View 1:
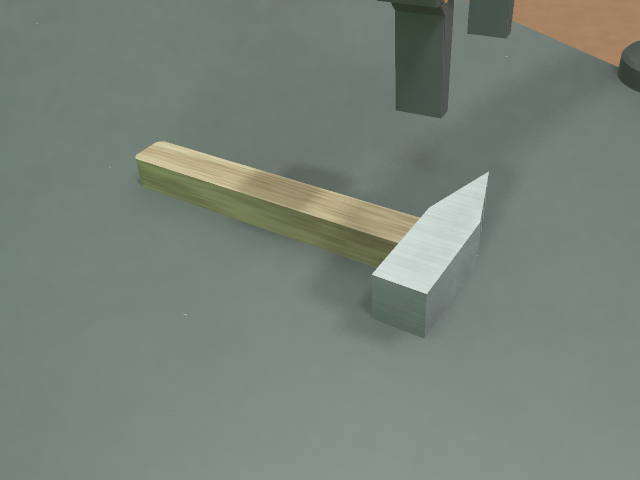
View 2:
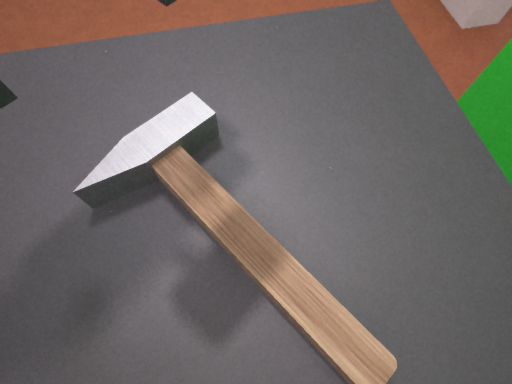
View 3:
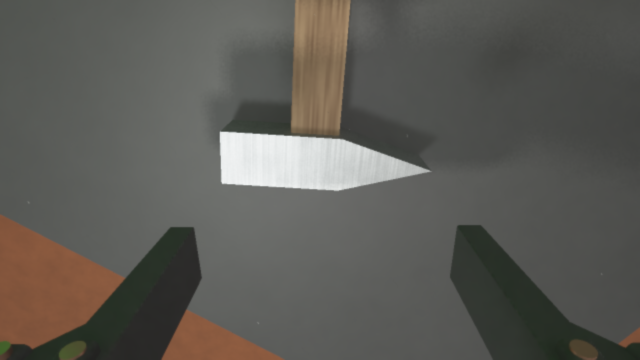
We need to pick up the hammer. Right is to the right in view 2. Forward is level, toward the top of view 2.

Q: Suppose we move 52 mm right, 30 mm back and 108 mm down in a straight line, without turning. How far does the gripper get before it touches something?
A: All the way
